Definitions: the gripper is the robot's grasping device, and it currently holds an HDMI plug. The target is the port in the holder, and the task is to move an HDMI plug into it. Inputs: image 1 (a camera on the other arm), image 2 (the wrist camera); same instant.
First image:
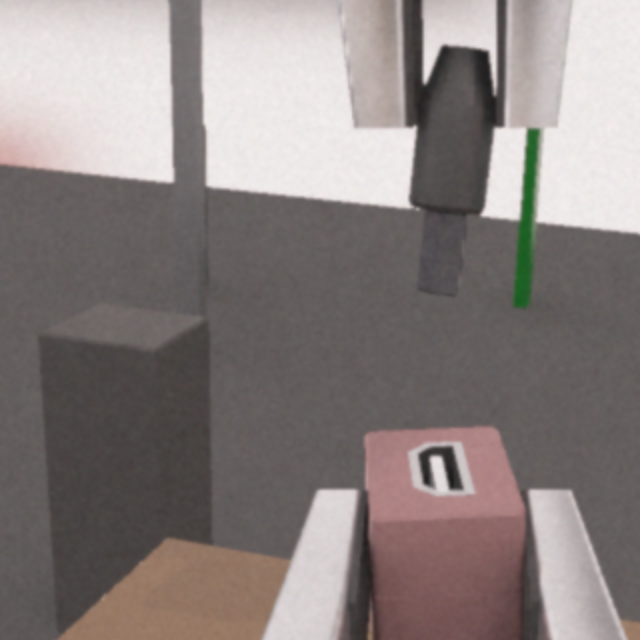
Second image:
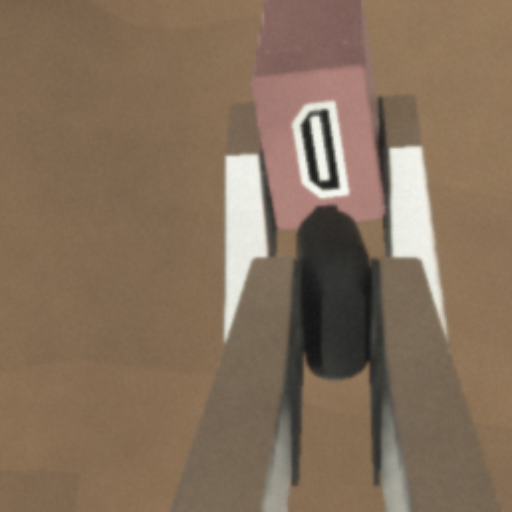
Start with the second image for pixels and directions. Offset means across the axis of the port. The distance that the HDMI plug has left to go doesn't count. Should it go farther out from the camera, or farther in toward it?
Farther in toward the camera, 4 mm.
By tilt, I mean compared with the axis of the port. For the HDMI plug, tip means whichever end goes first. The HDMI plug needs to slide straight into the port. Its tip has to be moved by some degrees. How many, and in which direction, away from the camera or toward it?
9 degrees, toward the camera.
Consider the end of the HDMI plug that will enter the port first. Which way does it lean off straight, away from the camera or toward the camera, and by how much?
Away from the camera, 9°
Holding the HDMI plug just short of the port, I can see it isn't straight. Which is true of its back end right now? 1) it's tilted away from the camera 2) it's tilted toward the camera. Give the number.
2
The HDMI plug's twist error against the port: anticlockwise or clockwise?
The twist error is clockwise.
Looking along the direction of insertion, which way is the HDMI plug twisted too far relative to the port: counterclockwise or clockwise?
clockwise
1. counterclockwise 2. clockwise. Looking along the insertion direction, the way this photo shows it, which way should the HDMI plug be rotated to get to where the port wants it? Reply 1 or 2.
1
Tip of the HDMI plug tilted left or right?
Left
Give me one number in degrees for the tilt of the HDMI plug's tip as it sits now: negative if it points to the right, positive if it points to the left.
+7°
